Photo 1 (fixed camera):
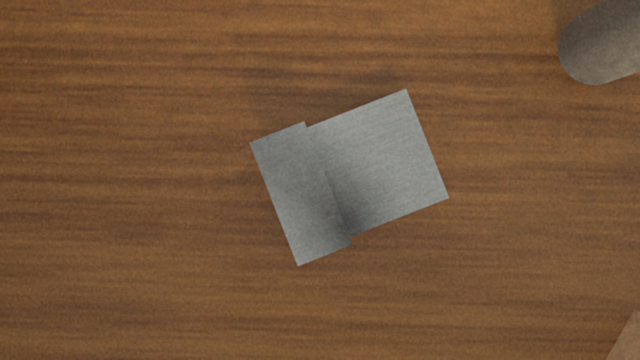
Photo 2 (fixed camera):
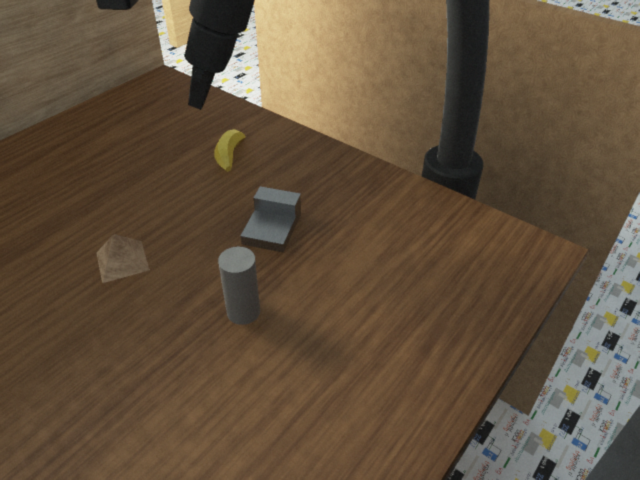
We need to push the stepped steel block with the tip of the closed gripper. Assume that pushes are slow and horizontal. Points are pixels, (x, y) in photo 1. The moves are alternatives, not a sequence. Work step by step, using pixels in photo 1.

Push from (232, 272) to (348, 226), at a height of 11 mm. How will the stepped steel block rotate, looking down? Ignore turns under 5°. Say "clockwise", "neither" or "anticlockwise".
Center of mass: (337, 178)
Looking along the push, its line passes 25 mm right of the center of mass.
Pushing on the right turns it counterclockwise.
Answer: anticlockwise

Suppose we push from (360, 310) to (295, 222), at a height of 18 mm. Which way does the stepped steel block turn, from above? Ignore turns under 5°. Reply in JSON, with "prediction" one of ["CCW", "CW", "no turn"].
Center of mass: (337, 178)
Looking along the push, its line passes 30 mm left of the center of mass.
Pushing on the left turns it clockwise.
Answer: {"prediction": "CW"}

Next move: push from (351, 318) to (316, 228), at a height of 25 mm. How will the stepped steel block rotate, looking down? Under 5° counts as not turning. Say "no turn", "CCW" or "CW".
Center of mass: (337, 178)
Looking along the push, its line passes 19 mm left of the center of mass.
Pushing on the left turns it clockwise.
Answer: CW

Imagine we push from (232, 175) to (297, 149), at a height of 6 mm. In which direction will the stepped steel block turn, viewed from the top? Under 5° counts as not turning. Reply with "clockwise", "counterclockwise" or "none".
Center of mass: (337, 178)
Looking along the push, its line passes 22 mm left of the center of mass.
Pushing on the left turns it clockwise.
Answer: clockwise

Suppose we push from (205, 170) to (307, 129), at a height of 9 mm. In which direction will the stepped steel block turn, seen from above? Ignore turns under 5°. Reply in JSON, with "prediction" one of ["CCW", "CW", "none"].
Center of mass: (337, 178)
Looking along the push, its line passes 29 mm left of the center of mass.
Pushing on the left turns it clockwise.
Answer: {"prediction": "CW"}
